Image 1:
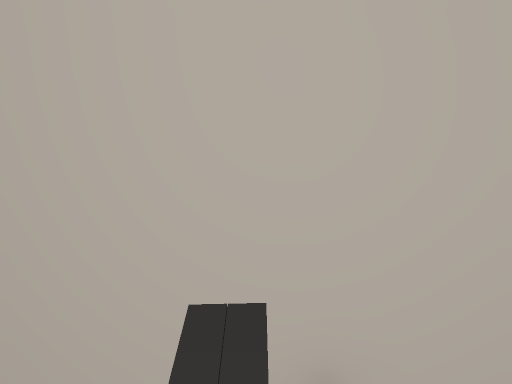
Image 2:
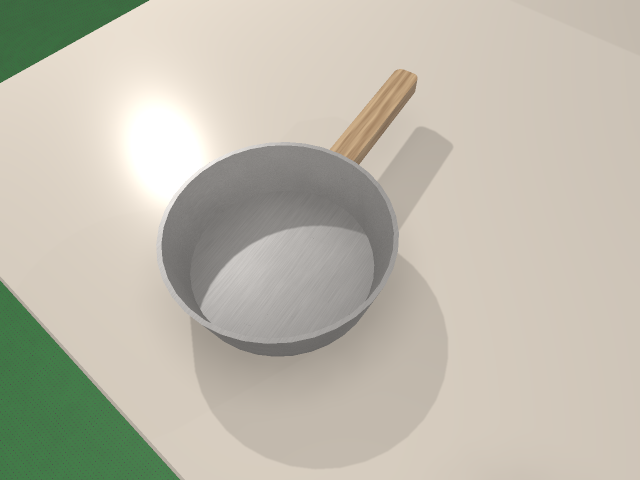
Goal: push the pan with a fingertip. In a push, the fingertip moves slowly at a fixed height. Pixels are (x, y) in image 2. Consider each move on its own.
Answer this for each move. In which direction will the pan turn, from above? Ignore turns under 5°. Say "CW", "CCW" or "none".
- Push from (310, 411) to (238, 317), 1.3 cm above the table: CW
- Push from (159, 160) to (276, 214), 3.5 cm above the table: CW
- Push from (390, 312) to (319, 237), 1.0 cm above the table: CCW
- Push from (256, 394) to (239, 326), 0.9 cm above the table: CW
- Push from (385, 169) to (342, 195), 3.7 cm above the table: none
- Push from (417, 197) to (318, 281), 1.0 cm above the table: CW
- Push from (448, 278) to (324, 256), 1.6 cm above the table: none
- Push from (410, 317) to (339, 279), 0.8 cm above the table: none
